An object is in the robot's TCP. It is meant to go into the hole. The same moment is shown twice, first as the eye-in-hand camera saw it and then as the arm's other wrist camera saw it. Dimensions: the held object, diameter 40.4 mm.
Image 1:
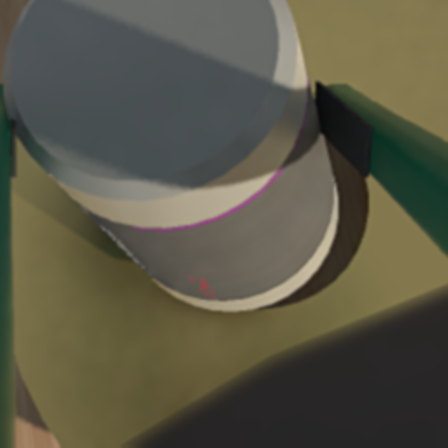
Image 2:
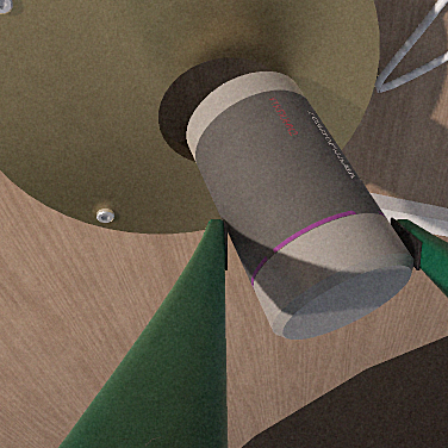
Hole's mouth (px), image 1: (250, 192)
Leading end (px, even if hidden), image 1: (228, 207)
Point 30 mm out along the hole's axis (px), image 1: (265, 162)
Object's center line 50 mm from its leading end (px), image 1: (171, 108)
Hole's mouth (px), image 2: (224, 115)
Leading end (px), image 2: (242, 116)
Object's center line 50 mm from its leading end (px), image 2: (311, 240)
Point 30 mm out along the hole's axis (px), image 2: (240, 176)
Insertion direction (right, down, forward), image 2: [-0.15, -0.71, 0.69]
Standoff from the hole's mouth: 6 mm
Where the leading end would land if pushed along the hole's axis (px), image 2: (239, 105)
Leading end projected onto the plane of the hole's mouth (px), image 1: (226, 211)
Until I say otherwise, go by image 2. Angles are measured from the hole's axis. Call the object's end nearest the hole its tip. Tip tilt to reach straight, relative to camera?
11.5° away from the camera.
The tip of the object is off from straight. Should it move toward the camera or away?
away
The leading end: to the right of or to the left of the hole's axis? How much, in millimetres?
Right, 6 mm
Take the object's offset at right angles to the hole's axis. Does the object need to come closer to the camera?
No.
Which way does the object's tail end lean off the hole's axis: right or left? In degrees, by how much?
Right, 10.1°
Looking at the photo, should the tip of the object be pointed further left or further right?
It should be pointed further right.
